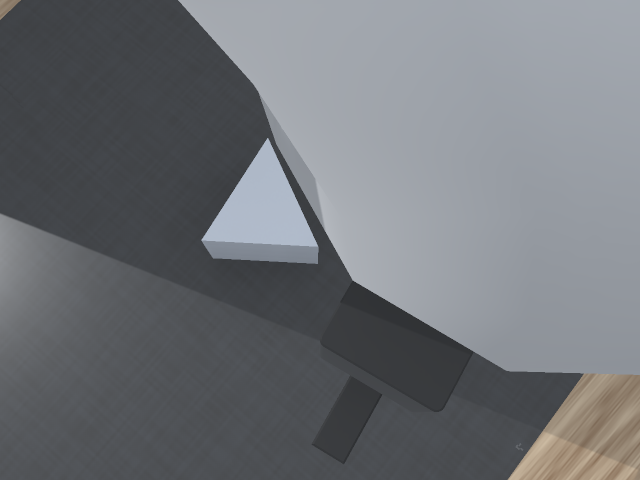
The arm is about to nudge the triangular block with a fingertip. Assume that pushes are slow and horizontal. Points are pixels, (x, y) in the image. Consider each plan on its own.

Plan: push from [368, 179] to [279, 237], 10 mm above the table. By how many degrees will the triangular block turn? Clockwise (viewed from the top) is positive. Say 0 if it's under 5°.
39

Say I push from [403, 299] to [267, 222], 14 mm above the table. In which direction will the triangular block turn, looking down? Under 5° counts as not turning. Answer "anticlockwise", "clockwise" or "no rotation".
clockwise

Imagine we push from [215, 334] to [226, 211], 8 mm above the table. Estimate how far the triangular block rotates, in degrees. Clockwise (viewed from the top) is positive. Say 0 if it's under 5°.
54

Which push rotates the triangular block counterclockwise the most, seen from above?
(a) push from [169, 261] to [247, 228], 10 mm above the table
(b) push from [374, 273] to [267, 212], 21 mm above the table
(a)

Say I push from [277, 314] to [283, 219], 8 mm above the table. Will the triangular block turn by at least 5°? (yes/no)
yes

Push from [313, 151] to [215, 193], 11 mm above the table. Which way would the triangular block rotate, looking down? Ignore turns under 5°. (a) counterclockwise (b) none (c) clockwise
a
